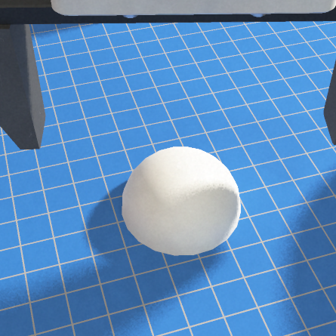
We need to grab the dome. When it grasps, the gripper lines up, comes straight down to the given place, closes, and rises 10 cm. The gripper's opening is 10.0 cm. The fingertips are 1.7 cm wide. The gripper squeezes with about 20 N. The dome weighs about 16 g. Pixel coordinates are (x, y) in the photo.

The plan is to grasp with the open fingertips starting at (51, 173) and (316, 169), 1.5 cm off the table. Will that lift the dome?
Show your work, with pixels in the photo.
Way in: clear.
The fingers overlap it by 0.8 cm from their tips.
They meet a corner or a slope.
That's too steep for friction to hold.
Answer: No.
